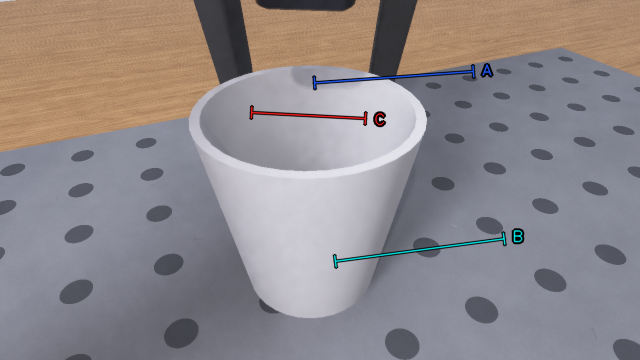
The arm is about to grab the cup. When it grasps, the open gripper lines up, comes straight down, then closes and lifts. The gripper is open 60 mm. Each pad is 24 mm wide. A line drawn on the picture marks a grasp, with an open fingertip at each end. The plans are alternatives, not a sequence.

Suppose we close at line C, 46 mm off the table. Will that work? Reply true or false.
false

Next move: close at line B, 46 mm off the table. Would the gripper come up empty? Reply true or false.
true
